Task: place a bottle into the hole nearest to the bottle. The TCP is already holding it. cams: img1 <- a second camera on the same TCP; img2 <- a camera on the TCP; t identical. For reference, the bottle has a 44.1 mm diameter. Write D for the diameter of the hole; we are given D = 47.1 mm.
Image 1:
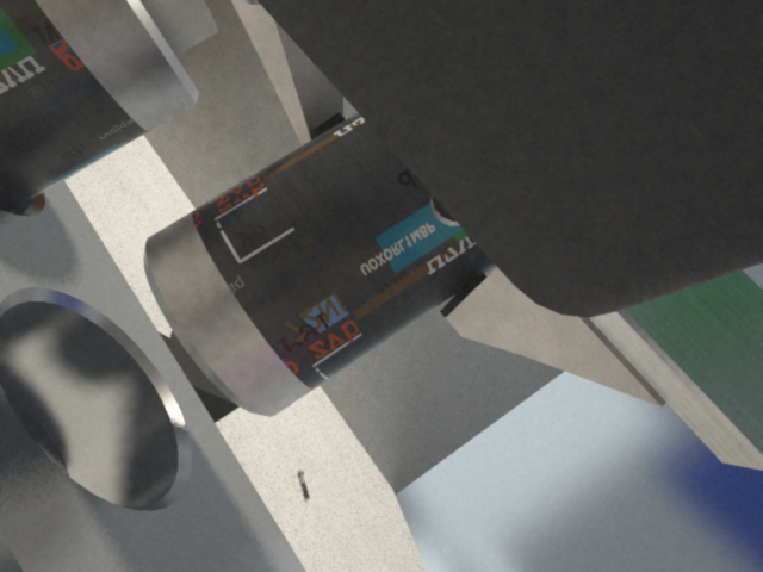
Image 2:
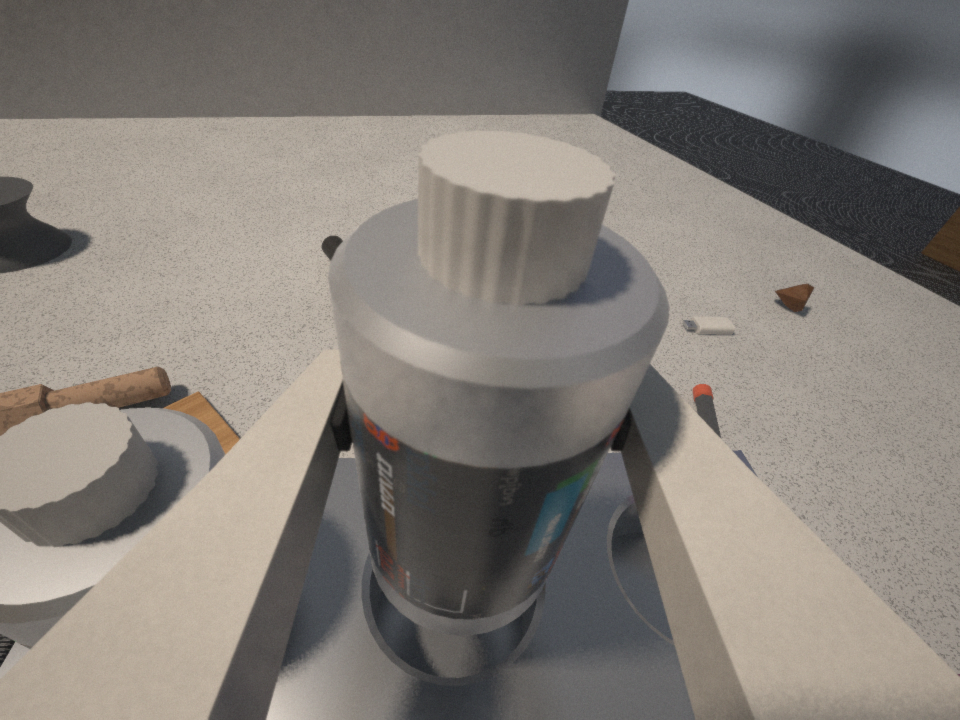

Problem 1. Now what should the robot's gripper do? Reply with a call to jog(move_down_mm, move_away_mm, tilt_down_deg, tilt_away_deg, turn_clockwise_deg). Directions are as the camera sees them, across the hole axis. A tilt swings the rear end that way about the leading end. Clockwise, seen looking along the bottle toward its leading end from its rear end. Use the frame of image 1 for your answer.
jog(-0.4, 0.2, 0, 0, 0)
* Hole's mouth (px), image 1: (110, 392)
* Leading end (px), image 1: (210, 330)
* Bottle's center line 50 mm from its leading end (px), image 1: (407, 205)
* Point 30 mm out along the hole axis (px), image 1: (238, 310)
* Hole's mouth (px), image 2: (455, 575)
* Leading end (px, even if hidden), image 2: (462, 537)
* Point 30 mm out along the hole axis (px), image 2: (462, 522)
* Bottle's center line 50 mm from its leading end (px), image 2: (482, 398)
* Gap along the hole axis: 22.9 mm
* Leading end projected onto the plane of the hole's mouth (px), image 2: (456, 575)
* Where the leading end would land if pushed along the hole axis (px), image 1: (111, 394)
